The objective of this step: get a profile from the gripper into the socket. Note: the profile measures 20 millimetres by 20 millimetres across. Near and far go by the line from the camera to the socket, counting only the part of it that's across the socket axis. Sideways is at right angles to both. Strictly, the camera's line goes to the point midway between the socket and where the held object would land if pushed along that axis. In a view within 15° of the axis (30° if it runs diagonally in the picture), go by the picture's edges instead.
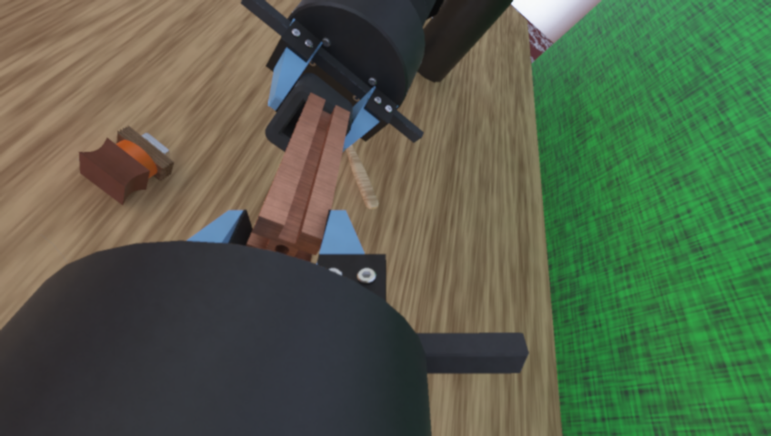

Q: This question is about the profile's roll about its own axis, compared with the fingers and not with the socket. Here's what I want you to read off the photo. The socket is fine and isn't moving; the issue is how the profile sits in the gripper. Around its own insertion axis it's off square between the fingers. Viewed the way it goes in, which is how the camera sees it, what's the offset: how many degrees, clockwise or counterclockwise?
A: 29 degrees clockwise
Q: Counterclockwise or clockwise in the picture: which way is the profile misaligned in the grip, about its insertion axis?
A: clockwise
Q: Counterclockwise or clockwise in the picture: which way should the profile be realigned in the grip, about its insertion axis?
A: counterclockwise
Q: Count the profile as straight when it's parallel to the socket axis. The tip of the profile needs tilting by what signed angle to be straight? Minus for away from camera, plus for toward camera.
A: -9°
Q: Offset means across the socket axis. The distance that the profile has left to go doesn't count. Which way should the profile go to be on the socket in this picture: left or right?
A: left
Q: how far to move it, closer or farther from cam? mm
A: farther, 11.7 mm
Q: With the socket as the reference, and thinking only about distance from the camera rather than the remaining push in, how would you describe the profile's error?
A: Closer to the camera than the target
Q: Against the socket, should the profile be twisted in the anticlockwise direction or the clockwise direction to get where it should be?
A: clockwise
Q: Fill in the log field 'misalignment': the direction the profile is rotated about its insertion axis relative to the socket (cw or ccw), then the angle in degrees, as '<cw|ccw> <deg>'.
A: ccw 11
